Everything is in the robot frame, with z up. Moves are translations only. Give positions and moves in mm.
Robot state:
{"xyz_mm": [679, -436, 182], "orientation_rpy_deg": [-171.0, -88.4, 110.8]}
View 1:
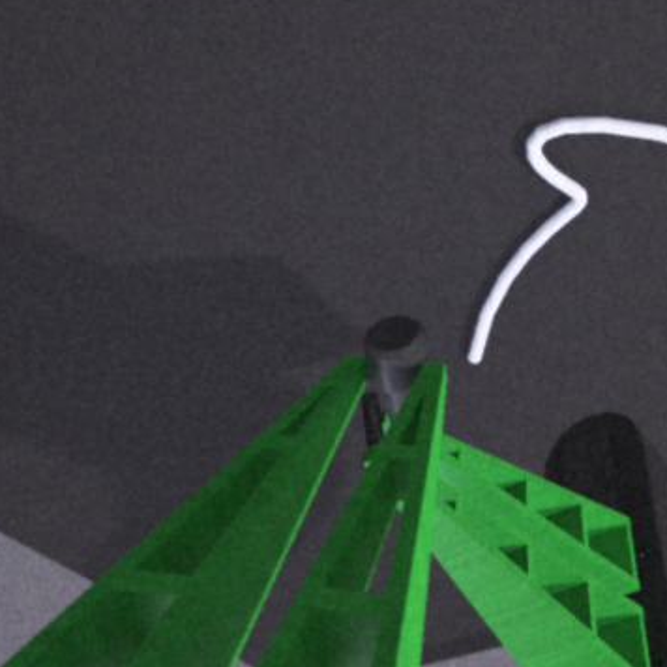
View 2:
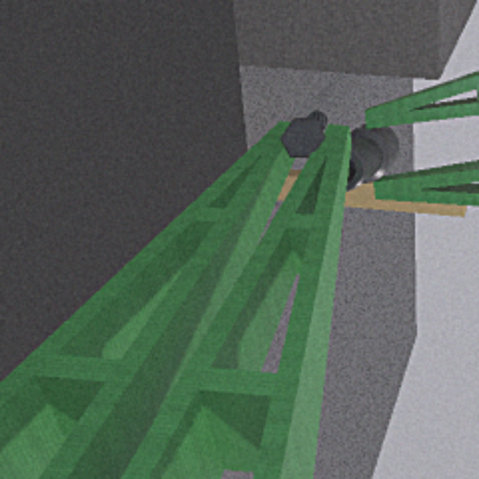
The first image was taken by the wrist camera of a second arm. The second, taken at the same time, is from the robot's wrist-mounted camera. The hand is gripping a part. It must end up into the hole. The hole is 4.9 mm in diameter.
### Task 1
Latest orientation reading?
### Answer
[-171.0, -88.4, 110.8]

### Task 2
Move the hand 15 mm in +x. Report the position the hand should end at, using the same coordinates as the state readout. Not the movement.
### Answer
[694, -436, 182]
